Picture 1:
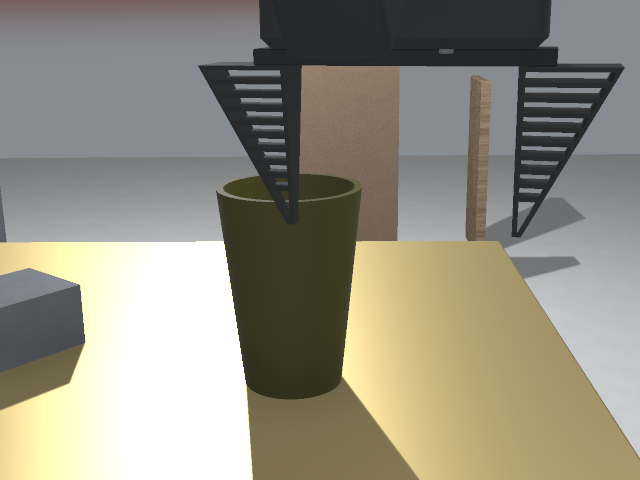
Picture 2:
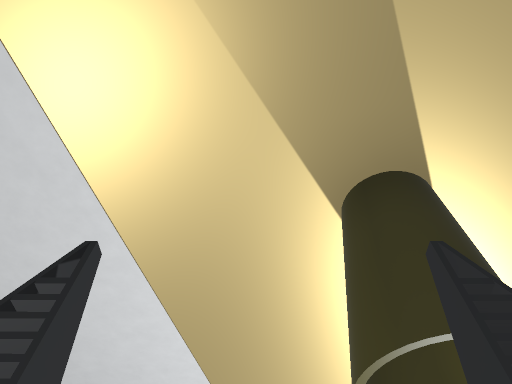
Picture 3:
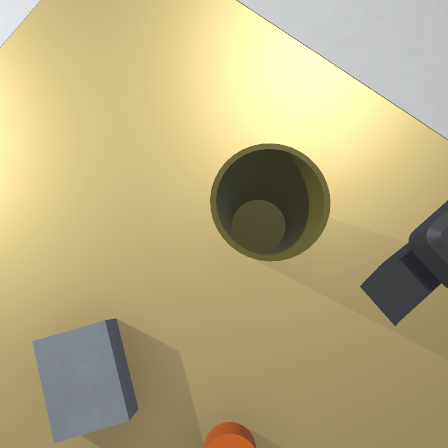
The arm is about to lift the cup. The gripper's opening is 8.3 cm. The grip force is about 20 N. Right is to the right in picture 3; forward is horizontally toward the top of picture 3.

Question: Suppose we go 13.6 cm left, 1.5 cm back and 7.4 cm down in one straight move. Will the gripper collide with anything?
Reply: Yes
